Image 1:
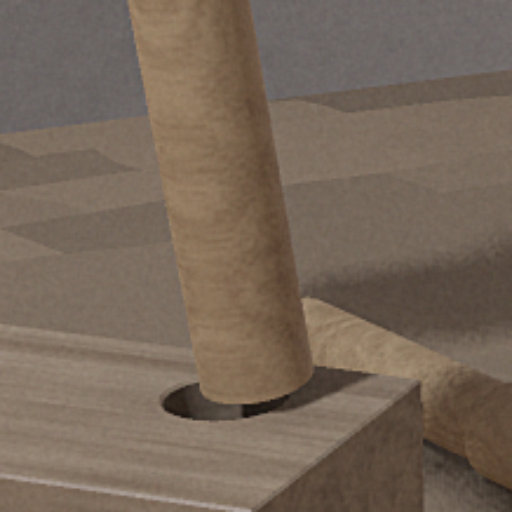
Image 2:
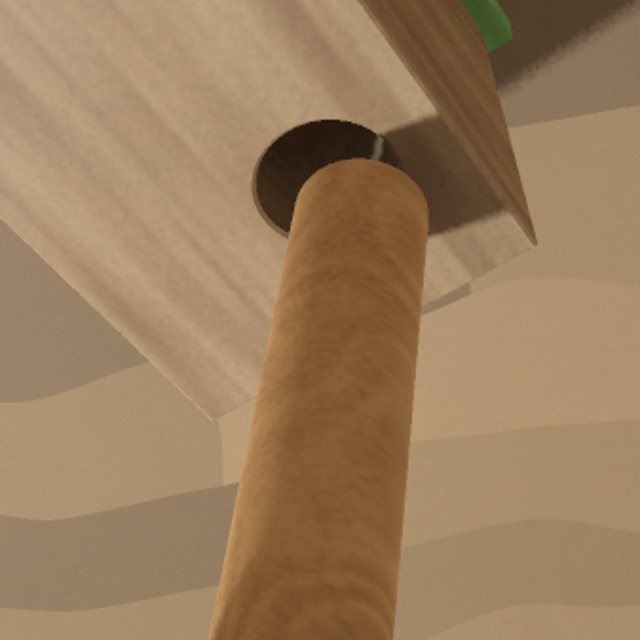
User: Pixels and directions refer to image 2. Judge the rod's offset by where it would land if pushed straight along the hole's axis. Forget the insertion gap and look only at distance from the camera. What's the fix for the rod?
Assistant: Move it toward the camera.
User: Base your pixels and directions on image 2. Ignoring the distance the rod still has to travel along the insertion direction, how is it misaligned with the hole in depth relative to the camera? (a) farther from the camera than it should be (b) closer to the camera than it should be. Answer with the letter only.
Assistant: a
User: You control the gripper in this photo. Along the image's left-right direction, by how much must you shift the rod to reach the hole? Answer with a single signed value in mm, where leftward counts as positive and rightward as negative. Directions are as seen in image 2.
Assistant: +3.0 mm
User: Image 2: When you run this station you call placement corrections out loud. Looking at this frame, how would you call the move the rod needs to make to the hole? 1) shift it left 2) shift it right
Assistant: 1
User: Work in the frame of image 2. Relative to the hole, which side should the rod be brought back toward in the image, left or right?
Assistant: Left
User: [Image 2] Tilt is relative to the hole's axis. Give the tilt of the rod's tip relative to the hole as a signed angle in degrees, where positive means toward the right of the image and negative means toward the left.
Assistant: +9°
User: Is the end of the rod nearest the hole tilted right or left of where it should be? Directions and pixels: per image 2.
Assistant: right
